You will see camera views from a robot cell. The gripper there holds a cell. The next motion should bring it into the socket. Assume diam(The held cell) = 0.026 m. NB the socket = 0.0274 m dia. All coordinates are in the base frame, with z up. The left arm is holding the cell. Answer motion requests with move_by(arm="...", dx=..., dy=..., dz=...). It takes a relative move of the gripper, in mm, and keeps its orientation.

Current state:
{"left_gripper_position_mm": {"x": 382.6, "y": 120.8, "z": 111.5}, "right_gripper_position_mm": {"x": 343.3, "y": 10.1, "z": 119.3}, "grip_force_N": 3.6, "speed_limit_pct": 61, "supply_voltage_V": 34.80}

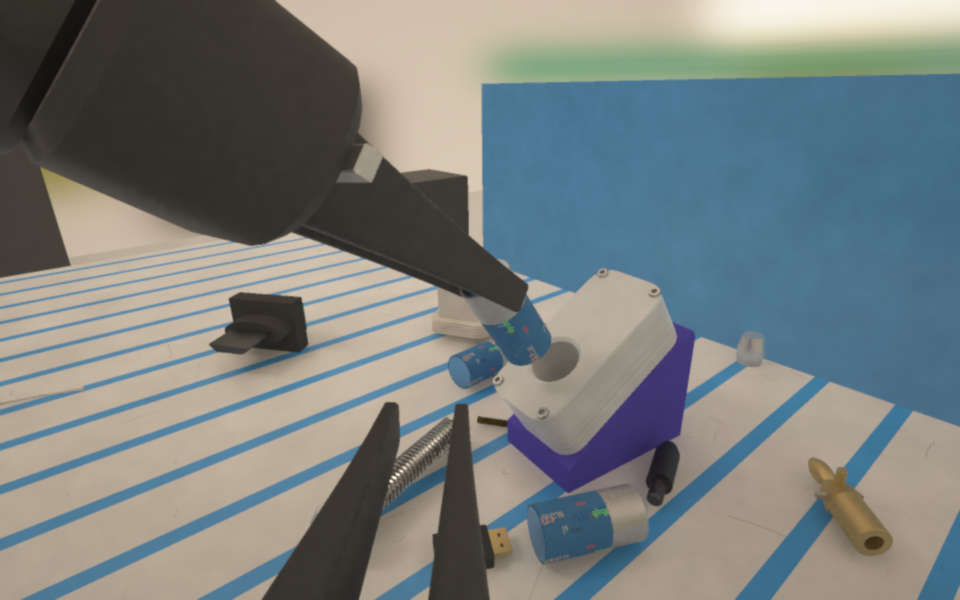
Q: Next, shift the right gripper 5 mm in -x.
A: move_by(arm="right", dx=-5.0, dy=0.0, dz=0.0)
